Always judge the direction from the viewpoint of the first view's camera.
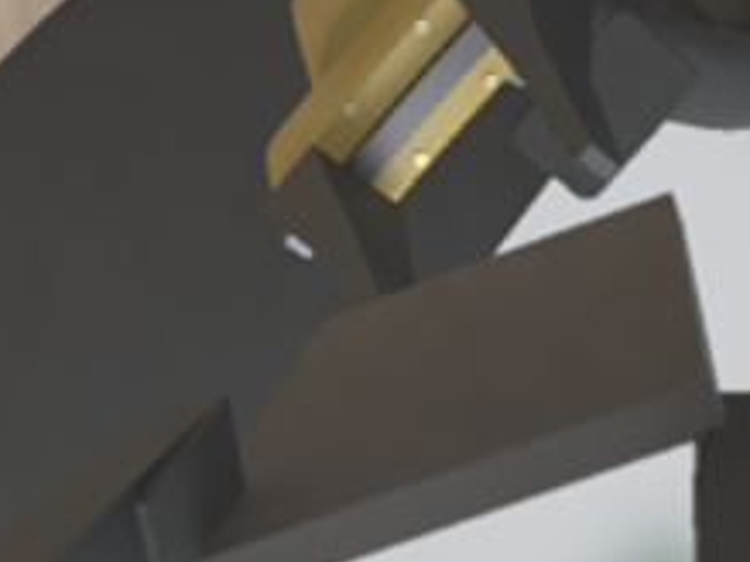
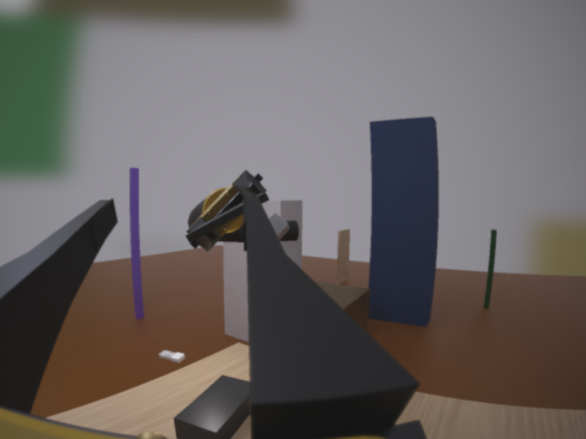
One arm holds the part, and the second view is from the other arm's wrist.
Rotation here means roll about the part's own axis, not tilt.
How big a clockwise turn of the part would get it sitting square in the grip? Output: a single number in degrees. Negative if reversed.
18
